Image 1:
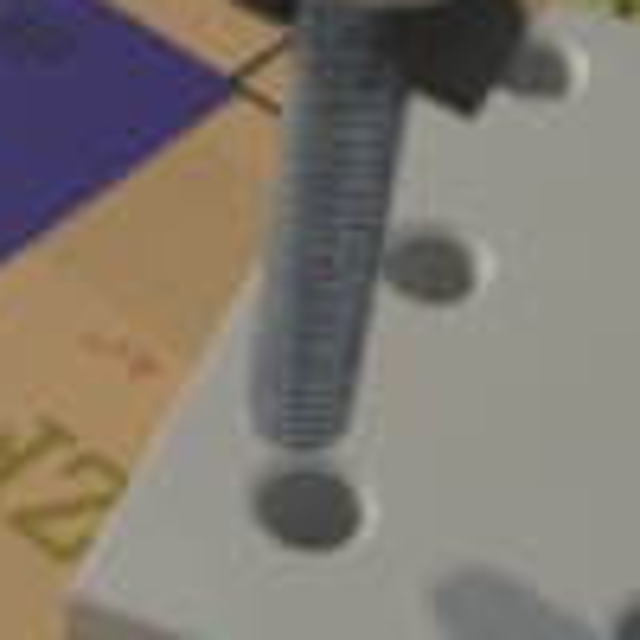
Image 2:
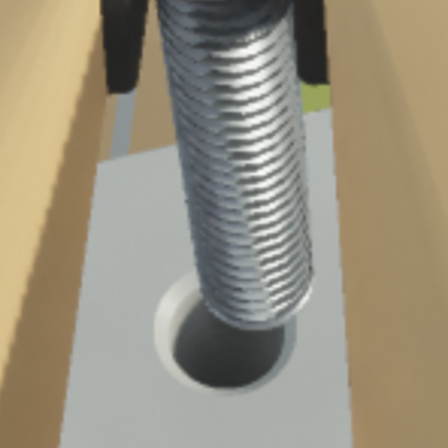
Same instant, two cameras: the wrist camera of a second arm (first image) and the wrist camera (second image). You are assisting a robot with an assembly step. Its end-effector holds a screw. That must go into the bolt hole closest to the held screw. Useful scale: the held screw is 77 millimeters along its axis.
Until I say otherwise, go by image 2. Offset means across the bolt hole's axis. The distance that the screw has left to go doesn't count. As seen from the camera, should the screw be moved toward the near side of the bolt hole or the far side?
far
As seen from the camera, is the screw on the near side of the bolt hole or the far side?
near
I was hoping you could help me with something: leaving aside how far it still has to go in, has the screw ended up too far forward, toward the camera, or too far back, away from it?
forward
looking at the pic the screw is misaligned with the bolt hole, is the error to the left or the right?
to the right
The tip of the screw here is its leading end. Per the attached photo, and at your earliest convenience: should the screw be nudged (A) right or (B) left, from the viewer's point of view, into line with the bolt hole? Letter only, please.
B
